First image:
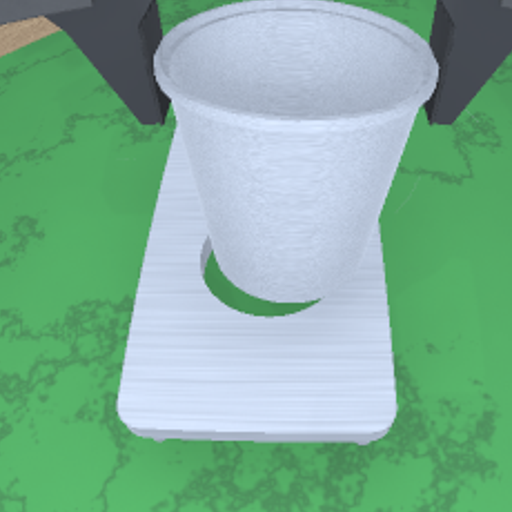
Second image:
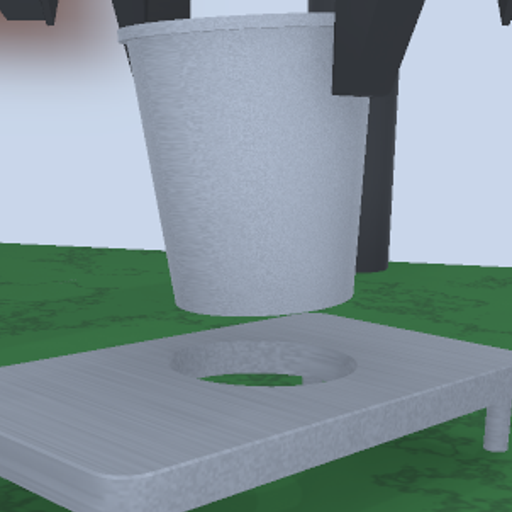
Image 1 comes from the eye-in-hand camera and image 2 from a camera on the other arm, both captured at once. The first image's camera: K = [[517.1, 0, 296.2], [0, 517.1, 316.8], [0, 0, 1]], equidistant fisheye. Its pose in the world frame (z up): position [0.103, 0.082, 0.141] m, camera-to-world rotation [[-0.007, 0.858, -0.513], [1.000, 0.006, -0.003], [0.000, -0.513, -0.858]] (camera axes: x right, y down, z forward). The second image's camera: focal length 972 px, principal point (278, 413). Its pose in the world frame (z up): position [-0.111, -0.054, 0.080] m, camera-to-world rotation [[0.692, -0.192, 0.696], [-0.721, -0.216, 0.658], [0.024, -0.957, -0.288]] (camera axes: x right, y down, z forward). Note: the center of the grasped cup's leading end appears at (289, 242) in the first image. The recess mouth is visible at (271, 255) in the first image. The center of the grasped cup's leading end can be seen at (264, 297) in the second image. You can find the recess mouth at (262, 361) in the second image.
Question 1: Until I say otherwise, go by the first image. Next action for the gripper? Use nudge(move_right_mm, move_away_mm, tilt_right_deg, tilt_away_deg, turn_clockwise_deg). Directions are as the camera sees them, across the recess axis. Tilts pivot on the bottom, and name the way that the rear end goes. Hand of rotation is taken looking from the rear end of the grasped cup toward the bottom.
nudge(-4.5, 5.4, -2, -4, 0)
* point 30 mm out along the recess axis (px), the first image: (265, 169)
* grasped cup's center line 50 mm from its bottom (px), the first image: (296, 46)
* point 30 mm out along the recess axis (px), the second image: (265, 204)
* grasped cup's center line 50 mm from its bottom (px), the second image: (250, 26)
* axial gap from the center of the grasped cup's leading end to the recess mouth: 11 mm
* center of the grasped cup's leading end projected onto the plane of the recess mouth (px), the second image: (263, 353)
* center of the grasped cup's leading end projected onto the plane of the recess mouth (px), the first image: (289, 271)

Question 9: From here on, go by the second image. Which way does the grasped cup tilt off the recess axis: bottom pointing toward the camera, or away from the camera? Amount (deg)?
away, 1°
